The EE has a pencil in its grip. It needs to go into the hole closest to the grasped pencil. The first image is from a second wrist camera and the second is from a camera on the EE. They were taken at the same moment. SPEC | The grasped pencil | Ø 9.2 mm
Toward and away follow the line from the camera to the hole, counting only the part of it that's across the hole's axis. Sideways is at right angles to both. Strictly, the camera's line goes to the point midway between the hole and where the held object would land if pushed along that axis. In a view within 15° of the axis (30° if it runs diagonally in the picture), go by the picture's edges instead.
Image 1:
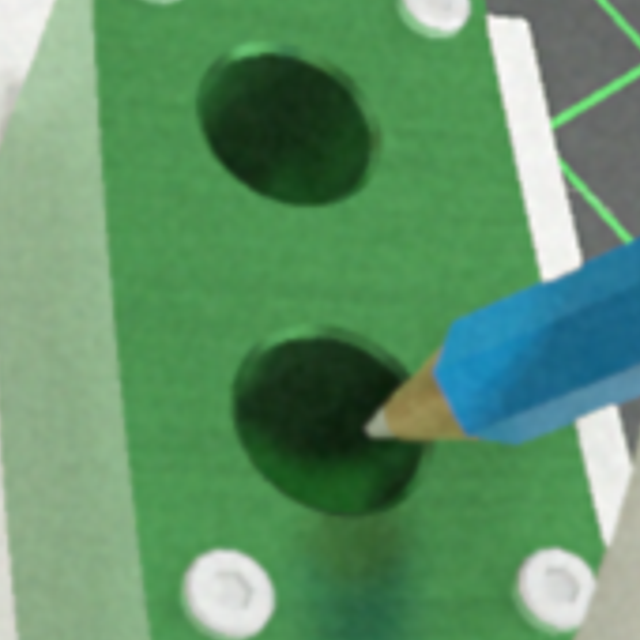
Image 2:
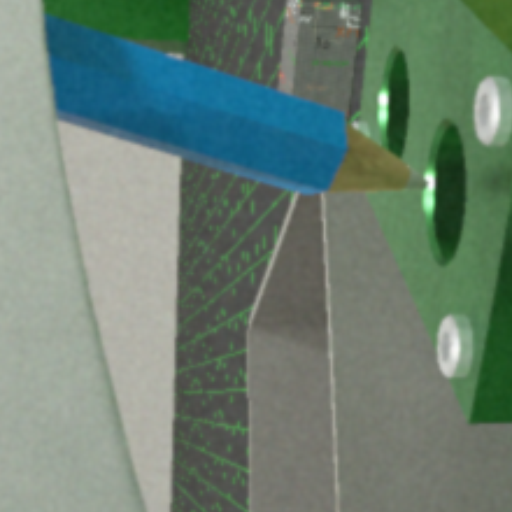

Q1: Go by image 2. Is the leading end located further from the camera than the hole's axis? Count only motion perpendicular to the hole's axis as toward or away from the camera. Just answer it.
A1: no
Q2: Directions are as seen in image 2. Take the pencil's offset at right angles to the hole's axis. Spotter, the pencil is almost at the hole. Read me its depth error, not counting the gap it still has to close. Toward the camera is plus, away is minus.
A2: +2.6 mm
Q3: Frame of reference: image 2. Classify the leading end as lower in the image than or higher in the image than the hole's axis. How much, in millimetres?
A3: 0.7 mm higher
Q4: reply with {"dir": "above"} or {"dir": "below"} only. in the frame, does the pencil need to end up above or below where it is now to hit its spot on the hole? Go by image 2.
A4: {"dir": "below"}
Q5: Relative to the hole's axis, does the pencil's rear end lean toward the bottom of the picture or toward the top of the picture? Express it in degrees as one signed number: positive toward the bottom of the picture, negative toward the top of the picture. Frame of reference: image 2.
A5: -13
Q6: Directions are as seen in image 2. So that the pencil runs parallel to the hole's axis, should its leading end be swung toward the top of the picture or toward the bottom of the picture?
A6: up
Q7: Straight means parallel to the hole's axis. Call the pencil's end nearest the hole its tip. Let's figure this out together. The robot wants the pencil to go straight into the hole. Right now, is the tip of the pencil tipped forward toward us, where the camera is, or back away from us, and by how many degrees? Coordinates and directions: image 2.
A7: Back away from us, 16 degrees.
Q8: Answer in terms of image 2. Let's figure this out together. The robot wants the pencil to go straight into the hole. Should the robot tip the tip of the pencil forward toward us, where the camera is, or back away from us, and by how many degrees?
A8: Forward toward us, 16 degrees.
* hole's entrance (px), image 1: (334, 418)
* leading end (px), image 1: (372, 429)
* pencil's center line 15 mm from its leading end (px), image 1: (514, 370)
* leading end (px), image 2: (427, 184)
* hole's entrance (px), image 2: (444, 192)
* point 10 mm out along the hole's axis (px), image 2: (350, 190)
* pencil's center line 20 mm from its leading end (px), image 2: (252, 131)
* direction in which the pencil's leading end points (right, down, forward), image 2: [0.90, 0.32, 0.29]
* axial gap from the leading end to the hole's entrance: 2.6 mm
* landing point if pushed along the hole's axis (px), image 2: (451, 185)
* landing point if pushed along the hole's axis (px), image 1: (360, 445)
